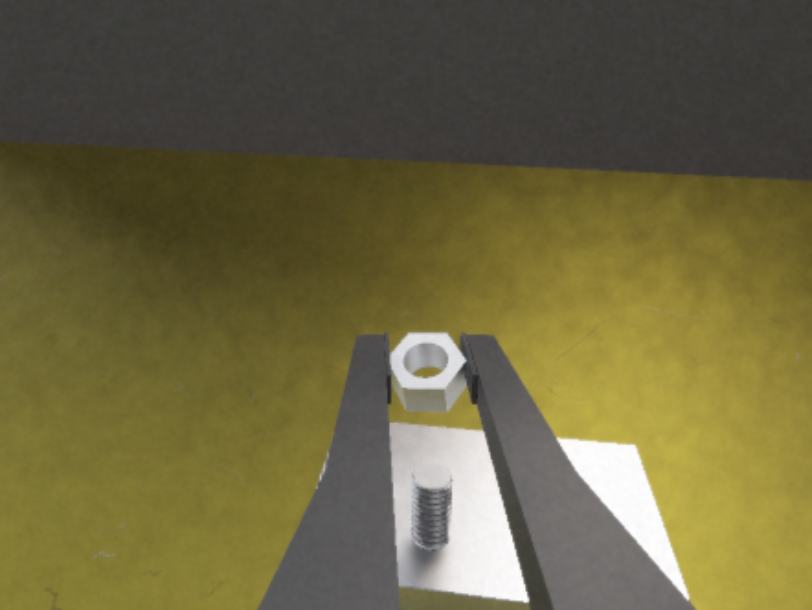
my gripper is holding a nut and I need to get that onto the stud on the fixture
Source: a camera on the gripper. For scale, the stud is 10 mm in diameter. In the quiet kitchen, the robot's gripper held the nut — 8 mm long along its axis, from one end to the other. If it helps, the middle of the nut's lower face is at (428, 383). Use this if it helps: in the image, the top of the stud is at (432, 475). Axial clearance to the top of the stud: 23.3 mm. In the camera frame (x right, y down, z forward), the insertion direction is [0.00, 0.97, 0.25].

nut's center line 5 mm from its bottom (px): (427, 369)
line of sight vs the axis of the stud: 52 degrees
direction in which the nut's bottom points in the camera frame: [0.14, 0.82, 0.55]
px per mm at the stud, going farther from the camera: 2.8
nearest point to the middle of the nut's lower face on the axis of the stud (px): (434, 389)
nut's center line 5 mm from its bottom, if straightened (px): (429, 365)
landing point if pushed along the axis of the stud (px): (426, 468)
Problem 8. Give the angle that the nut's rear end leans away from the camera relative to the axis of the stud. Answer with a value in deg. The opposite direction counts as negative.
-20
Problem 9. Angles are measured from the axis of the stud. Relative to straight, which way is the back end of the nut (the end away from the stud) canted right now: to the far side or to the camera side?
Camera side
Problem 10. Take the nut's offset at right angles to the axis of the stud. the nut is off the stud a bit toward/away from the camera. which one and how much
away, 2 mm
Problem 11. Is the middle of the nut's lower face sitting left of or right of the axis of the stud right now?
left
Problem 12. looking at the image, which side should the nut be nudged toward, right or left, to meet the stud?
right
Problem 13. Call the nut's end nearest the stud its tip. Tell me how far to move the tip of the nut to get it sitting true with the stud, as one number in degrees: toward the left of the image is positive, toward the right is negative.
6°
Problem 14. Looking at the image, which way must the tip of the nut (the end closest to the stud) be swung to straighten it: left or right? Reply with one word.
left
